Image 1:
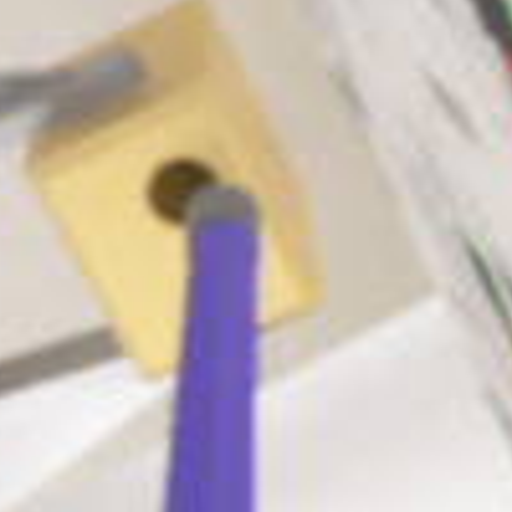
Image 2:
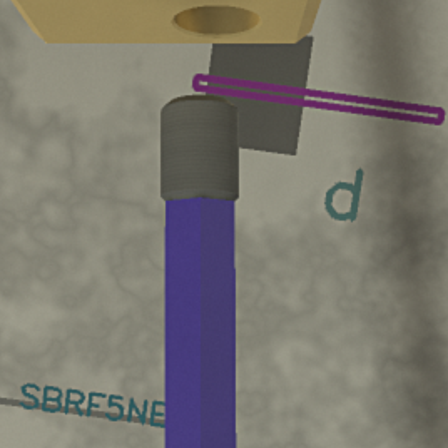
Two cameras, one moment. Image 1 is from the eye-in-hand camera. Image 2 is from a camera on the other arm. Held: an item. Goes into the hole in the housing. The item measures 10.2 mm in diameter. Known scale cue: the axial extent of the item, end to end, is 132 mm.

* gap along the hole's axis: 9.0 mm
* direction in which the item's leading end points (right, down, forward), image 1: [0.08, -0.46, 0.88]
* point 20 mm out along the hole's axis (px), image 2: (216, 182)
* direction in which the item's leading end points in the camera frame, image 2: [0.00, -1.00, 0.07]
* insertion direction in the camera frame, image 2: [0.00, -1.00, 0.02]
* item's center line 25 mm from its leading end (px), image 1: (220, 292)
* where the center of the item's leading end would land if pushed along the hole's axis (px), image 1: (222, 192)
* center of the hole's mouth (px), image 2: (216, 22)
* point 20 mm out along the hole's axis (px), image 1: (185, 247)
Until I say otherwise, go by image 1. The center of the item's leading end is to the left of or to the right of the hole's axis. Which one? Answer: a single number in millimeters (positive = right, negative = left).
+5.3
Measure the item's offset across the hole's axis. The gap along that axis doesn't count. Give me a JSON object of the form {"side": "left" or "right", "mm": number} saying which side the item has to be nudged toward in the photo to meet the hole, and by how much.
{"side": "left", "mm": 5.3}
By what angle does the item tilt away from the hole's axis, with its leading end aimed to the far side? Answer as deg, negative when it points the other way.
-1
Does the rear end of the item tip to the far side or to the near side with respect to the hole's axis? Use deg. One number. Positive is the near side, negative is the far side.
-1
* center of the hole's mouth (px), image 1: (184, 193)
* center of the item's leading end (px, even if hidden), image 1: (224, 215)
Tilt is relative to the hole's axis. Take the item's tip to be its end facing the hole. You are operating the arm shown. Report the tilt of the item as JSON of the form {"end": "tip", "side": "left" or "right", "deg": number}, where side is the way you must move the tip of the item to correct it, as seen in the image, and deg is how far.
{"end": "tip", "side": "left", "deg": 3}
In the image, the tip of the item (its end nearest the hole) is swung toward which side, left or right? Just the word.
right
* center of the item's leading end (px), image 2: (199, 104)
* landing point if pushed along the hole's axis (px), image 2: (199, 35)
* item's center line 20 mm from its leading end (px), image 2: (200, 256)
